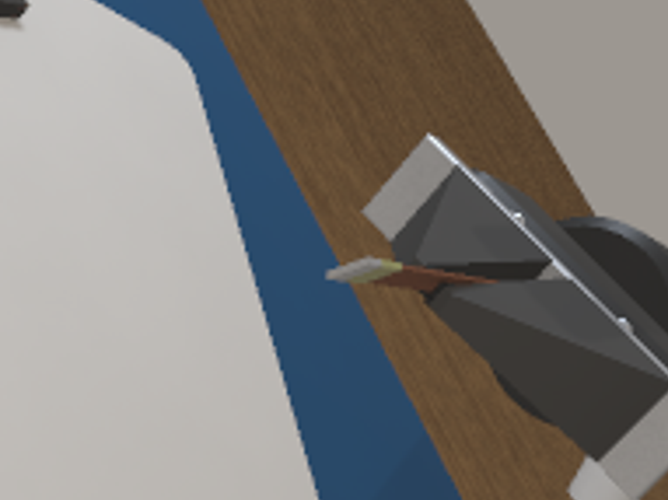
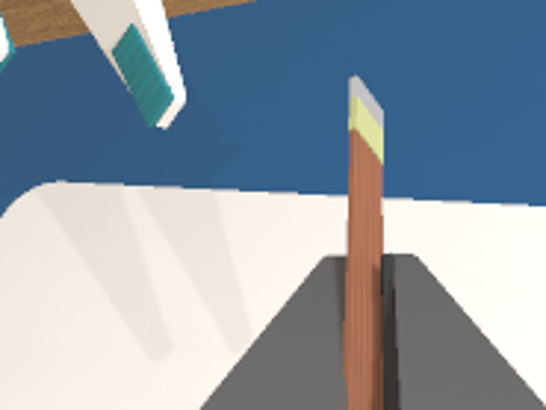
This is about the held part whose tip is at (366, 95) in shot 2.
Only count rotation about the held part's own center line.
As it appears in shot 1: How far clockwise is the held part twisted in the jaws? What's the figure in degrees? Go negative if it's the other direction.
30

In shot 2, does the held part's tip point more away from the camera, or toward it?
Away

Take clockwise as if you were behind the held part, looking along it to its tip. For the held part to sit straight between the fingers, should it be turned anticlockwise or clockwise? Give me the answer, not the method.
Clockwise

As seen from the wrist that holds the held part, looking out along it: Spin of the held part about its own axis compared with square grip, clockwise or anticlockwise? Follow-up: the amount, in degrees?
30 degrees anticlockwise
